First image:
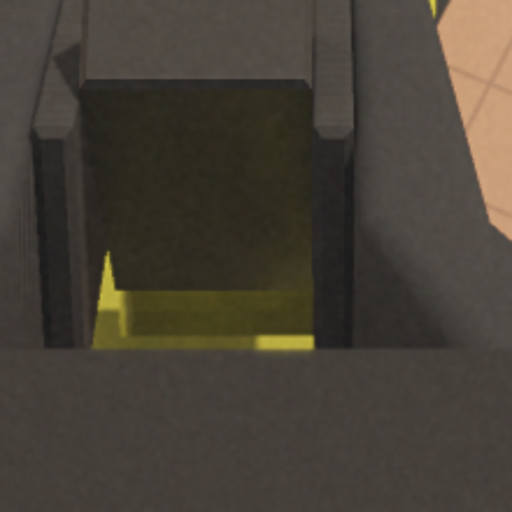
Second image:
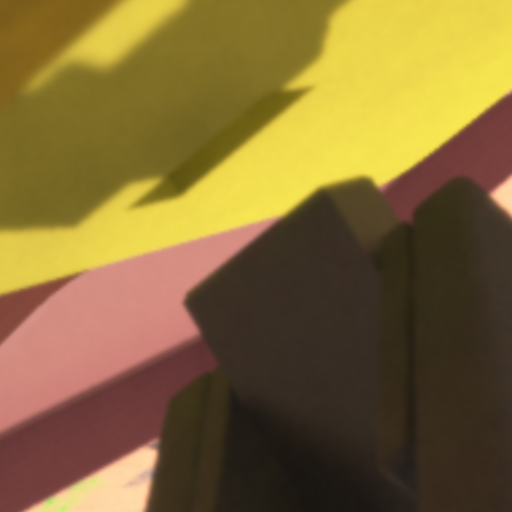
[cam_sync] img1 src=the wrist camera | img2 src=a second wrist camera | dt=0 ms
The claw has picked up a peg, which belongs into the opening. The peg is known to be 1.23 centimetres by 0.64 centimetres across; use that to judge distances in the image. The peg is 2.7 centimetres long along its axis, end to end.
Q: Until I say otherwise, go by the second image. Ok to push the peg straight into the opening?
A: Yes. It's lined up and straight, so push it straight in.
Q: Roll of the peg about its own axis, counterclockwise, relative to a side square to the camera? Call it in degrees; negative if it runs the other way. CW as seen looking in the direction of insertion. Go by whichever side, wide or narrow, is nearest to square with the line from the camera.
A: 28.0
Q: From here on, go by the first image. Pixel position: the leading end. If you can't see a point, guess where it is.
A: (215, 247)
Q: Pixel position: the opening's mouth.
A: (217, 288)
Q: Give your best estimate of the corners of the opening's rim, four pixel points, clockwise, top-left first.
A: (122, 241), (315, 241), (315, 336), (118, 336)
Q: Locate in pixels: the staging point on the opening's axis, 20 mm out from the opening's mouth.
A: (205, 147)
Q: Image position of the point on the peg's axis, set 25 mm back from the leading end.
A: (197, 50)
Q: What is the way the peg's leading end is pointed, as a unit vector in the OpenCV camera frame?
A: [0.00, 0.44, 0.90]
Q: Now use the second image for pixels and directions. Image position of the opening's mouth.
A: (221, 147)
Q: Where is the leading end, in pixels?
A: (274, 233)
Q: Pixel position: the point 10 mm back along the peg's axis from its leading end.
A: (362, 375)
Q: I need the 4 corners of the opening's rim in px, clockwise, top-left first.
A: (123, 211), (266, 92), (317, 85), (180, 197)
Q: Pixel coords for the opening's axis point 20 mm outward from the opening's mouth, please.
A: (396, 429)
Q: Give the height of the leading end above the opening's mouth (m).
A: 0.0063 m
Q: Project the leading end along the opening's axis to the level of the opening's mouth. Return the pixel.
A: (221, 148)
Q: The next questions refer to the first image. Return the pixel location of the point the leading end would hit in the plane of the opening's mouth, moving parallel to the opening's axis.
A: (218, 288)
